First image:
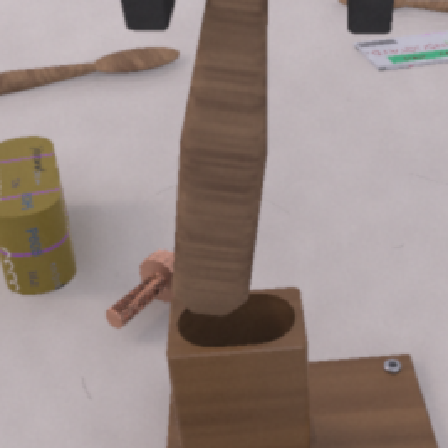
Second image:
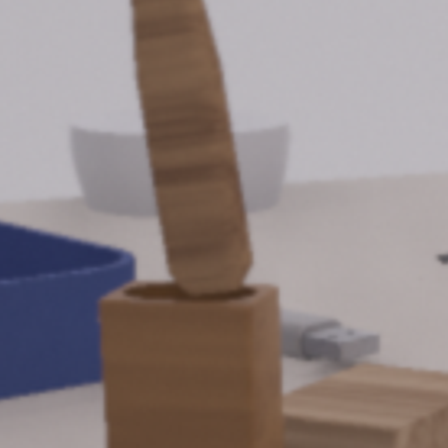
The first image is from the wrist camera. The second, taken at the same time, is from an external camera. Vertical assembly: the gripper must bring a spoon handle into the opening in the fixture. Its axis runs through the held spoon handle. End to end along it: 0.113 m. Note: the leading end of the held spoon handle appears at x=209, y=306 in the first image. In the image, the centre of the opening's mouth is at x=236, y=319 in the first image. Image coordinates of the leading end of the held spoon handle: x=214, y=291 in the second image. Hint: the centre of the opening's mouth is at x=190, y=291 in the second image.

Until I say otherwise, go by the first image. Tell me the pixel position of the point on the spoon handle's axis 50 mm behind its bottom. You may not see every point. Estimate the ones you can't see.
x=231, y=66
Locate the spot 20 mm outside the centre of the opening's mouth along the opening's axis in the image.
x=228, y=230
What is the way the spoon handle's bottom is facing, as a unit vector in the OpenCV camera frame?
[-0.14, 0.82, 0.56]
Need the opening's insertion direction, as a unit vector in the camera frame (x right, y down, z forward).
[0.02, 0.86, 0.51]
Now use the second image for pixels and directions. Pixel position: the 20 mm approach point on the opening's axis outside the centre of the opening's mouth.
x=186, y=171
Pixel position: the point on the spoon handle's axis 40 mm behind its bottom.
x=174, y=46
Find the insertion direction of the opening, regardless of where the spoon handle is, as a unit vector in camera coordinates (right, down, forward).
[-0.02, 0.97, 0.25]
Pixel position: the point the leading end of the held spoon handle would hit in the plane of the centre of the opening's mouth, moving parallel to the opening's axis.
x=215, y=296
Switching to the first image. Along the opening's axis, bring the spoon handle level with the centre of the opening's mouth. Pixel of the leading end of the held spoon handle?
x=209, y=310
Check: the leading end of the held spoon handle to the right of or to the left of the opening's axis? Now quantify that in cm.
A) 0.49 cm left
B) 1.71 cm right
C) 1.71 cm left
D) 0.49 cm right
A
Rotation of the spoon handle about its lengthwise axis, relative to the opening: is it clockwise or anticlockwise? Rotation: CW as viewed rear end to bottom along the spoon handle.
clockwise
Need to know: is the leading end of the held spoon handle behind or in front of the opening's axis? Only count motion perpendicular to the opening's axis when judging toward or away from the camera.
behind
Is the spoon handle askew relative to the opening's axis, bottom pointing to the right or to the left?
left
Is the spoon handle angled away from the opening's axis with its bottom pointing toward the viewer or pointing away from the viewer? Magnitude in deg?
away, 5 degrees
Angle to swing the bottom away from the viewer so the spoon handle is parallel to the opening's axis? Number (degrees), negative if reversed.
-5
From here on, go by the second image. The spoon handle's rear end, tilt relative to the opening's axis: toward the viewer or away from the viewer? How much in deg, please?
away, 7 degrees
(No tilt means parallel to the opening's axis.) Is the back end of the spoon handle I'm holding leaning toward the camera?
No.
